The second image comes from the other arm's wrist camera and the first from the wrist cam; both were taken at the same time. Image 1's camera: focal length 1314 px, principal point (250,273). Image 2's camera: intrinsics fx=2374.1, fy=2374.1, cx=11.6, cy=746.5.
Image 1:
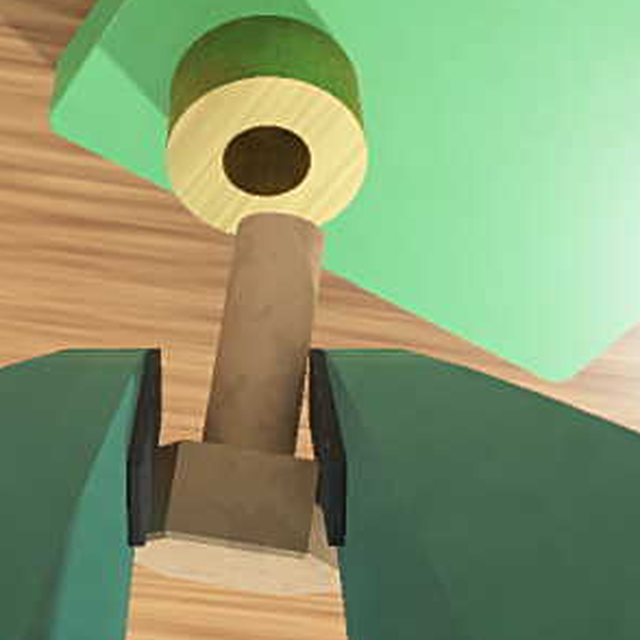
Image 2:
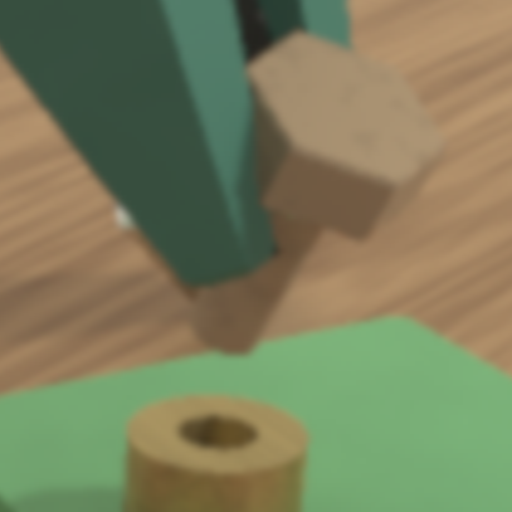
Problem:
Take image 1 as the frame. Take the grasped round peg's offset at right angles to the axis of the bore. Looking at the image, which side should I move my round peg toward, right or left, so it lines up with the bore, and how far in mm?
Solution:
Left, 1 mm
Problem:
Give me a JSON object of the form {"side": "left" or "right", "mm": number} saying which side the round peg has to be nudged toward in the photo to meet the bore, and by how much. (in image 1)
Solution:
{"side": "left", "mm": 1}
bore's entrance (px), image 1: (266,161)
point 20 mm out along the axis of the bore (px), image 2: (229,268)
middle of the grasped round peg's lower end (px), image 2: (223,329)
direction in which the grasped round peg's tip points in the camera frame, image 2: [-0.32, 0.57, 0.76]
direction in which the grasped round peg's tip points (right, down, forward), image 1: [0.15, -0.91, 0.38]
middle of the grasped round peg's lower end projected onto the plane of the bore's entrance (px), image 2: (216,427)
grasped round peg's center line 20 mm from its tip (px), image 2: (295,198)
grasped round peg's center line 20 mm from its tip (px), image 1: (251,428)
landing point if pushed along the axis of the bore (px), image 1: (278,156)
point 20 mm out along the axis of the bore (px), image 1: (271,291)
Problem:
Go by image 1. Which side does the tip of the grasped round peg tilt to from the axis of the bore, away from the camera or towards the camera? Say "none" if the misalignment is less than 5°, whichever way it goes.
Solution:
towards
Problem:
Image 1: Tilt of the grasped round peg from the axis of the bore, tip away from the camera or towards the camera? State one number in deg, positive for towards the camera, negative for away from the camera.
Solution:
25
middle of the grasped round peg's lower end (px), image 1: (281,232)
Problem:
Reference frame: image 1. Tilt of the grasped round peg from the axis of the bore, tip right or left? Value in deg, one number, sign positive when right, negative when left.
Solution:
10
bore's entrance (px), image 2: (217,432)
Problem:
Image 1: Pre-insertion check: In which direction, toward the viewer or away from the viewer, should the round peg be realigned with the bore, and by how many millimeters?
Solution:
Away from the viewer, 1 mm
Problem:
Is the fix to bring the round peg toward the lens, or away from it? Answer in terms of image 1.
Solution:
Away from the lens, 1 mm.
